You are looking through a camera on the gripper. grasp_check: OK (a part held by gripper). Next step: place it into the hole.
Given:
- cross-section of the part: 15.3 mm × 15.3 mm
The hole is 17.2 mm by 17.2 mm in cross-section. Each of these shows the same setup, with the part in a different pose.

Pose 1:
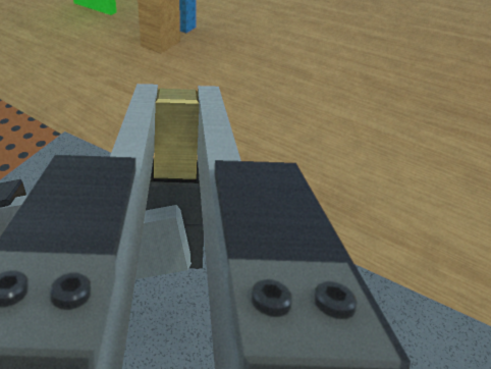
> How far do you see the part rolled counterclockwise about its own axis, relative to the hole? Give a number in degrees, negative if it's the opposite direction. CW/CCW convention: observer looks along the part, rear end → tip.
0
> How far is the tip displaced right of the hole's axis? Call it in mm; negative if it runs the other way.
0

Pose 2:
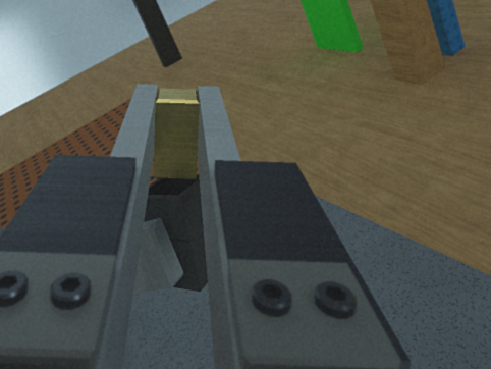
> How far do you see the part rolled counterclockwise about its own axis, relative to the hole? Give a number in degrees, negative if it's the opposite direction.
31
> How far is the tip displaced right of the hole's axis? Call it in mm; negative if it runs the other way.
2

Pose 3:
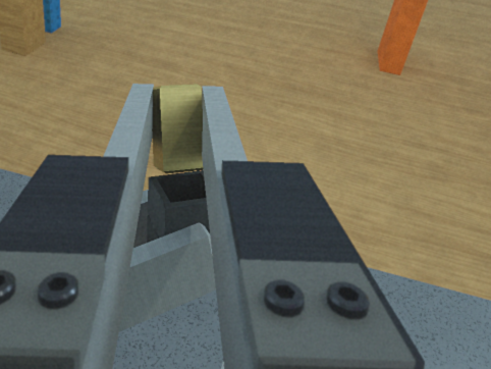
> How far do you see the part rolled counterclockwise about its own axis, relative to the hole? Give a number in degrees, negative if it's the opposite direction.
-2
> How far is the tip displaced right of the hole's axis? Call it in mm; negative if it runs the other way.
-3

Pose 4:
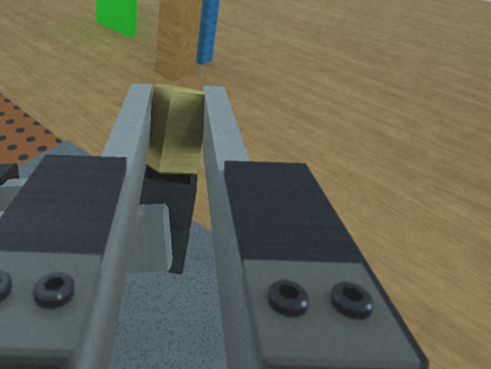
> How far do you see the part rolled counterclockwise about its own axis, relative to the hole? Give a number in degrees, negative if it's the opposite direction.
29
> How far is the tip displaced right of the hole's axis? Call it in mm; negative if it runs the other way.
0

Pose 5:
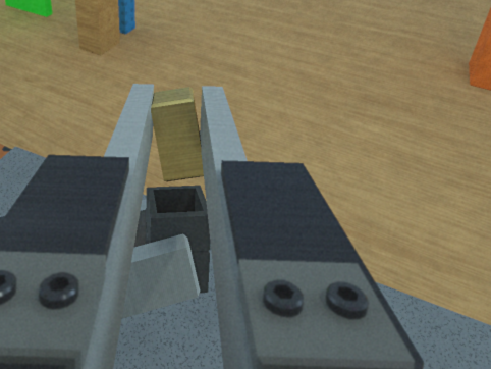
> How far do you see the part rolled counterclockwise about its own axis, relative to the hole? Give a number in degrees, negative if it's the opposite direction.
-9
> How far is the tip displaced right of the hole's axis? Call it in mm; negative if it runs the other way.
2

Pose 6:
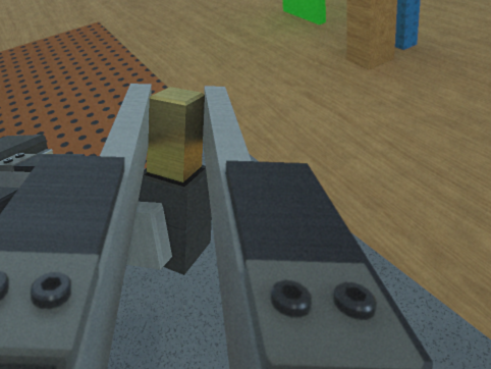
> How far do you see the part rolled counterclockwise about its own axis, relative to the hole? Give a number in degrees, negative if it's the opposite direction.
0
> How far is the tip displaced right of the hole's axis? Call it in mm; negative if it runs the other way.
0

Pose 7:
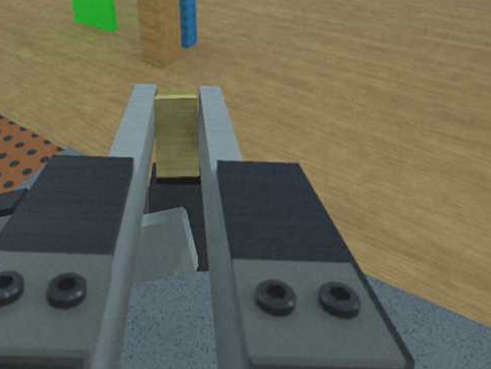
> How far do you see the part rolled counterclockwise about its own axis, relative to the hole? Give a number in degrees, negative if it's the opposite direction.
0
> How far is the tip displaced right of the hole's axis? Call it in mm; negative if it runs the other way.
-1

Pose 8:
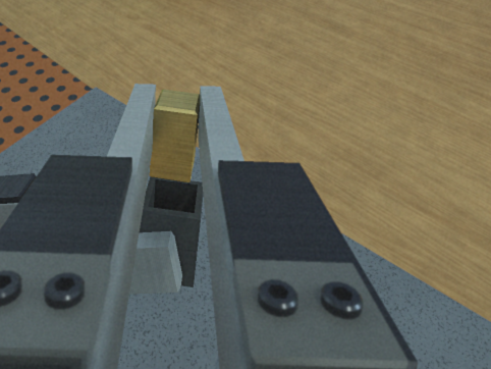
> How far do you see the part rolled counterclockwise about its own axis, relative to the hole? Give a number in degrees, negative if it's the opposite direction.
-2
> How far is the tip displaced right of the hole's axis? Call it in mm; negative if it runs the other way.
-1
